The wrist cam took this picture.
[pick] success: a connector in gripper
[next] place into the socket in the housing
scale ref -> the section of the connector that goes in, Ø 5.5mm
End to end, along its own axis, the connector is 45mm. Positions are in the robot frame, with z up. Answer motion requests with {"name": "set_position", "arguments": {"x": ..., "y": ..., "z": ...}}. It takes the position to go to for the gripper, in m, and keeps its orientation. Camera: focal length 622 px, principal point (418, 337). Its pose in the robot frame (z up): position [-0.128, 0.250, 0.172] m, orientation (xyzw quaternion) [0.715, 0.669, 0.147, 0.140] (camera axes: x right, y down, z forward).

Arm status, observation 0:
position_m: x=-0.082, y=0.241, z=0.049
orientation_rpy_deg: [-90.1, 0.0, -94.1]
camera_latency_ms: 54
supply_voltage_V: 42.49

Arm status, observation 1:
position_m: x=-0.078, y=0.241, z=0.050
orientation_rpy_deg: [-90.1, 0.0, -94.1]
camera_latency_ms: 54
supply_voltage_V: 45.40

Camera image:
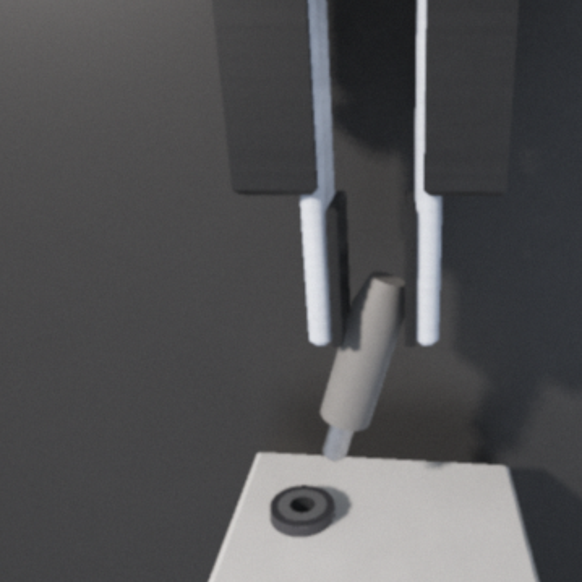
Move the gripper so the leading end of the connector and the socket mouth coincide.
{"name": "set_position", "arguments": {"x": -0.062, "y": 0.231, "z": 0.046}}
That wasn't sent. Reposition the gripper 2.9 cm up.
{"name": "set_position", "arguments": {"x": -0.078, "y": 0.241, "z": 0.079}}
